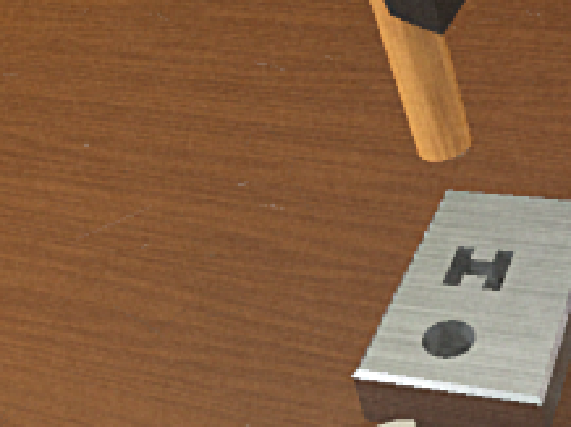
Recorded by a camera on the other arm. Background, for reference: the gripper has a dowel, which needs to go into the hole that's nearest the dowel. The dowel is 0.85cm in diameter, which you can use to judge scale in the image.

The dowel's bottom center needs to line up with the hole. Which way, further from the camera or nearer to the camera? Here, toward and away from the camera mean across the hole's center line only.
Further
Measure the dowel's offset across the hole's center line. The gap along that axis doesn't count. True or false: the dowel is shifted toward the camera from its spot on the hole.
True
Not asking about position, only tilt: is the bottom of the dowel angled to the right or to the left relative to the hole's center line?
Right
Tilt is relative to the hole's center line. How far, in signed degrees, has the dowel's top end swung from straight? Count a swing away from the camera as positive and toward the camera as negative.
+5°
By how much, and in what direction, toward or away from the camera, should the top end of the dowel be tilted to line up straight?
5° toward the camera
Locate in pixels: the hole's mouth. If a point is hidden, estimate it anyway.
(448, 338)
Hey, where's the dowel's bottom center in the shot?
(446, 150)
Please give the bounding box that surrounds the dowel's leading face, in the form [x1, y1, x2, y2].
[424, 138, 469, 162]
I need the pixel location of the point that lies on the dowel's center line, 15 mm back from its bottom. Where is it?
(419, 55)
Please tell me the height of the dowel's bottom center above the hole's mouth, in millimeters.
45.1 mm
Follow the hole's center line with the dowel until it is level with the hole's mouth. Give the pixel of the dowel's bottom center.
(475, 354)
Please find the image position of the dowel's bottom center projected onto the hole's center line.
(414, 136)
